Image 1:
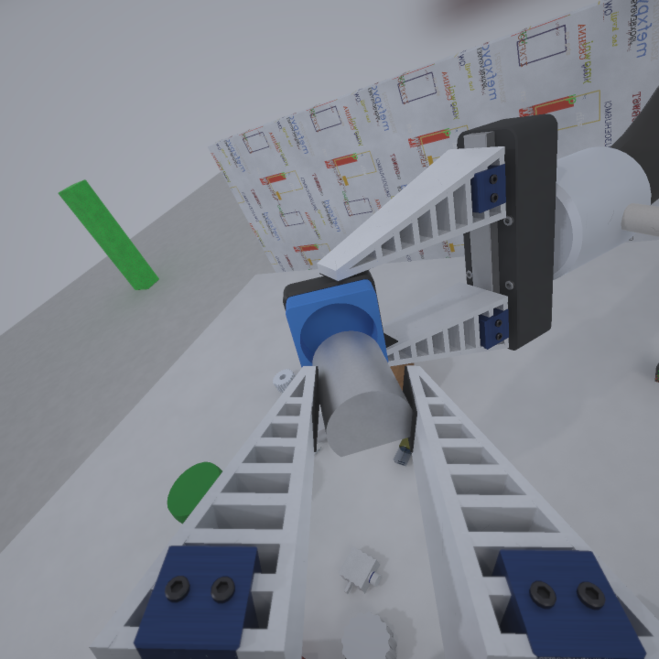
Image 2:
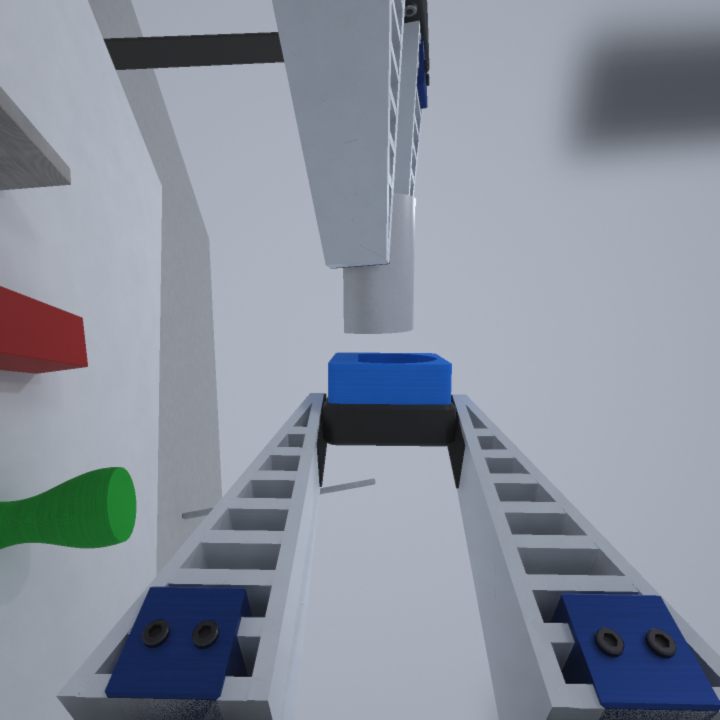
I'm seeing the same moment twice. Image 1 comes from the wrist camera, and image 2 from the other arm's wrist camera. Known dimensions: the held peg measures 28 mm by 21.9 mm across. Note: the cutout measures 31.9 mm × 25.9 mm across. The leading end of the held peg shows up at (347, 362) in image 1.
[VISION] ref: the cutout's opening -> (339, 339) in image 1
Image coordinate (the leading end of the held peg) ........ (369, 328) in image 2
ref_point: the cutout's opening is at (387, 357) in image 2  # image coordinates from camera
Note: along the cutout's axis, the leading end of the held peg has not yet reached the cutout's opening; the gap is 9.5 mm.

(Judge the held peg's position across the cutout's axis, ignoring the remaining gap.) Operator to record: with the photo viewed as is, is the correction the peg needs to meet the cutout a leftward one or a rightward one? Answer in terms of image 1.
Leftward

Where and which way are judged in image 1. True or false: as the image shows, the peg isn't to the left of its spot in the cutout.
True

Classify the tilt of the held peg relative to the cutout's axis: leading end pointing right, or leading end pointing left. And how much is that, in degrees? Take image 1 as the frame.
Left, 4.3 deg

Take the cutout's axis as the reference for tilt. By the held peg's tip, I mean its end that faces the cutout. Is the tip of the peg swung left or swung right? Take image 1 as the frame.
It's swung left.

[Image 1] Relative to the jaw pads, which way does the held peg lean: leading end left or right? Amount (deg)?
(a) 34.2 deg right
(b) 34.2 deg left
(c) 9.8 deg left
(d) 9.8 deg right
c

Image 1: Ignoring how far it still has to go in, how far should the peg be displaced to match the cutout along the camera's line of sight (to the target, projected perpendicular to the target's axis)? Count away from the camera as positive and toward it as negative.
-5.9 mm

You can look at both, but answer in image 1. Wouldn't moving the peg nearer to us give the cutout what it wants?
Yes
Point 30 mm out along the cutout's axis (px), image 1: (346, 380)
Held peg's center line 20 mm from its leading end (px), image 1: (357, 392)
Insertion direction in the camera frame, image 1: [-0.07, -0.45, 0.89]
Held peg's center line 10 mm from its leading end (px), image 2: (369, 297)
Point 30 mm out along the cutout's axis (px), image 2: (388, 264)
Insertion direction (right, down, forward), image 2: [-0.01, 0.99, 0.11]
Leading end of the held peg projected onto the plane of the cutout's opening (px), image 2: (369, 358)
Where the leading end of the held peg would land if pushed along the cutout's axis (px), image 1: (345, 350)
